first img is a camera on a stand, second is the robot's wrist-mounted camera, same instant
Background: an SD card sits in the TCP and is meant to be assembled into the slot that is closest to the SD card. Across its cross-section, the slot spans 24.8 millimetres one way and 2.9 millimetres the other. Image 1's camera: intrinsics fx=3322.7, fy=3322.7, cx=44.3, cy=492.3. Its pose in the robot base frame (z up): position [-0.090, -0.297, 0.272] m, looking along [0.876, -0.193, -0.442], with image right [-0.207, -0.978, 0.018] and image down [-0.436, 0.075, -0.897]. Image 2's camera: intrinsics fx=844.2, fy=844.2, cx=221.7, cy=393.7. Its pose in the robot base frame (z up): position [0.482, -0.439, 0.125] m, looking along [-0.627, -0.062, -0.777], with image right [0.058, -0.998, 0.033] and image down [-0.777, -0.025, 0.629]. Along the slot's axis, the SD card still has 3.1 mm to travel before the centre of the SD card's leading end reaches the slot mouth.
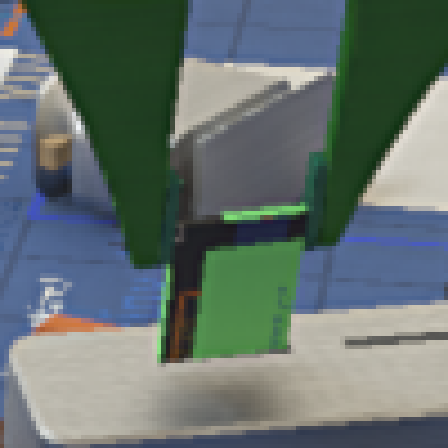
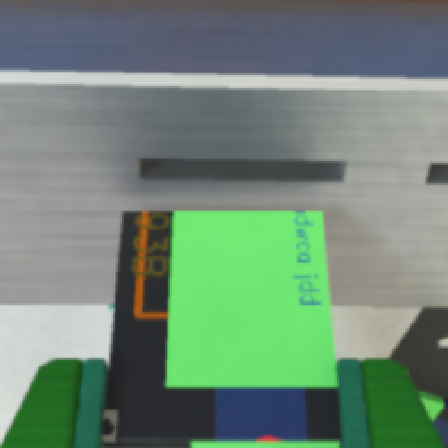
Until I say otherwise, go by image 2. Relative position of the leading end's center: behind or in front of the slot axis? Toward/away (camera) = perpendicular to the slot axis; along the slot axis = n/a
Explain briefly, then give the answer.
Image 2: leading end at (222, 216), slot at (242, 170)
Image 1: leading end at (221, 353), slot at (225, 353)
Let g be the gap along the axis, d the offset away from image 2's camera, and s the offset to the right in image 2
s ≈ -2.8 mm
In image 2 it looks 5.1 mm out along the axis: 0.56 g + 0.83 d + 0.02 s = 5.1
In image 1 it looks -0.1 mm out along the axis: 0.84 g - 0.5 d + 0.23 s = -0.1
Solving: g = 3.1 mm, d = 4.1 mm
Answer: Behind

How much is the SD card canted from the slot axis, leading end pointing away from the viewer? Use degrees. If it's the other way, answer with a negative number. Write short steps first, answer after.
If it were straight, the SD card would be seen about 37° from end-on
It's seen about 45° from end-on
Its back end leans 45 - 37 = 8° away from the viewer, so its leading end points toward the viewer
Answer: -8

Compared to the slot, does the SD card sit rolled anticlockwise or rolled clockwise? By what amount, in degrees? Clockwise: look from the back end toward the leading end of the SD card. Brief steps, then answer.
Across its leading end, its midline runs from (123, 216) to (320, 216)
Matched to the slot, that would run from (123, 213) to (320, 218)
So it's rolled about 2° anticlockwise
Answer: Anticlockwise, 2 degrees

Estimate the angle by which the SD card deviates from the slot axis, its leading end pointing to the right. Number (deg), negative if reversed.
2
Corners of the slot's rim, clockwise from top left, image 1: (157, 354), (289, 343), (293, 352), (161, 363)
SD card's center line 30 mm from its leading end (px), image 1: (239, 224)
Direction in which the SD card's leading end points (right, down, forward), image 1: [-0.07, 0.72, 0.69]
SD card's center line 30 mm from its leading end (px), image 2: (222, 428)
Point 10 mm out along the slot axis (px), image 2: (246, 222)
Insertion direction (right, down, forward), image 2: [-0.03, -0.75, 0.66]
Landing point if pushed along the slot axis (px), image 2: (221, 200)
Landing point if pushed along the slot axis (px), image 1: (219, 367)

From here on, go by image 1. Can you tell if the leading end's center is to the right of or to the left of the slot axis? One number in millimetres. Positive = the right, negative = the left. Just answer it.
-0.8
